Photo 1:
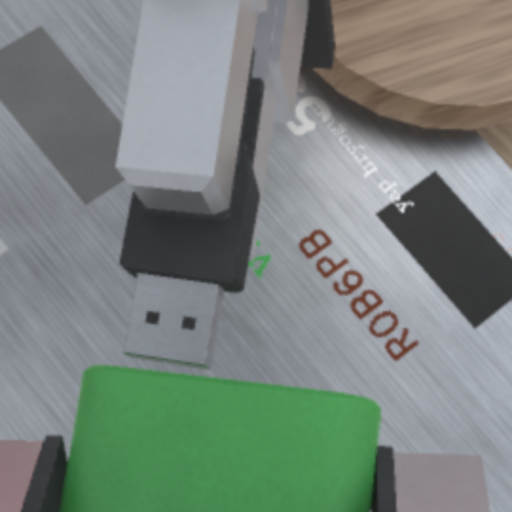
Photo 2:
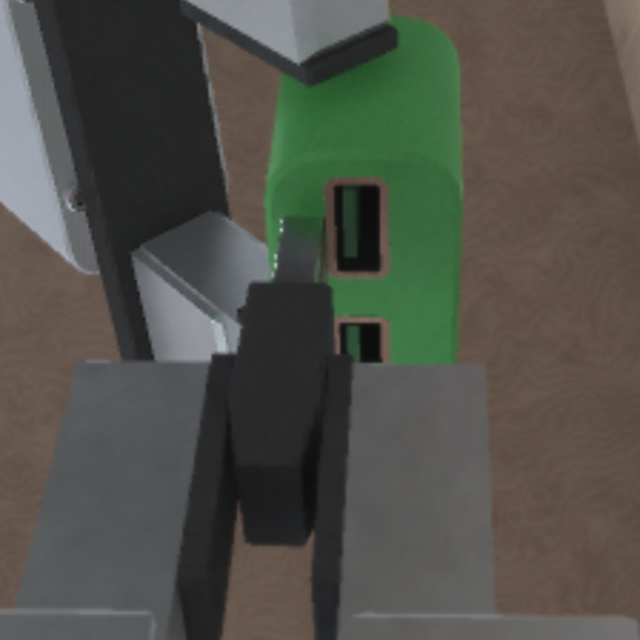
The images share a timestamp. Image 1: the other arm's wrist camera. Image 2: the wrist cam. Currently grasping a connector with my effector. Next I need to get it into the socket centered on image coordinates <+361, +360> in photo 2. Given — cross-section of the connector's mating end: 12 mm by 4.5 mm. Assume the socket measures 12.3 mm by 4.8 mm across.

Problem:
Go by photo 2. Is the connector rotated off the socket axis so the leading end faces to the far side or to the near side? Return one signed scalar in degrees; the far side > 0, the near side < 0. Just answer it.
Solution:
-2
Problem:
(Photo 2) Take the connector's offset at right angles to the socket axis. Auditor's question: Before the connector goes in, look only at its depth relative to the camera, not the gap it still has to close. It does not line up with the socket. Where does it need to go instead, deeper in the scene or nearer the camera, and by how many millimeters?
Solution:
Deeper in the scene, 17.1 mm
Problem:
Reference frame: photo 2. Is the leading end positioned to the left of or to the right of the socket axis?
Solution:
Left
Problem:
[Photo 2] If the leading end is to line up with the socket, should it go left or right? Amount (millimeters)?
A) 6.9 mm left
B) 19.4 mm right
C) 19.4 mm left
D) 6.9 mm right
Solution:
D
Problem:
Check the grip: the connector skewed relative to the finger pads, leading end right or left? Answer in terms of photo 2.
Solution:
Right
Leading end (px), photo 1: (167, 362)
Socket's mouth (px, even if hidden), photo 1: (291, 394)
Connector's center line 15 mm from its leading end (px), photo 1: (185, 260)
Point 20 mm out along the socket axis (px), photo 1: (308, 263)
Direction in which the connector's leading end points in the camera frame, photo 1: [-0.16, 0.98, -0.12]
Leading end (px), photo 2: (306, 256)
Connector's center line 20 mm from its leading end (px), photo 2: (286, 398)
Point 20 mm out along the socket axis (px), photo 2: (354, 496)
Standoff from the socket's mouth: 1.9 mm
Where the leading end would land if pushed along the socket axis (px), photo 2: (307, 245)
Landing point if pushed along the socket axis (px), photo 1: (165, 375)
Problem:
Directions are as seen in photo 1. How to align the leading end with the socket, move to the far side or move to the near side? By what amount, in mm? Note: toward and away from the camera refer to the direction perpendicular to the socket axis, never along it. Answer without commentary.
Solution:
2.3 mm to the far side
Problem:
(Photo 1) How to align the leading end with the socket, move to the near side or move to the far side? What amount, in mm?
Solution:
2.3 mm to the far side
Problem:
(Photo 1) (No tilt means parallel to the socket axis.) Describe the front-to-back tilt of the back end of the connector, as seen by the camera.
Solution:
Leaning toward the camera
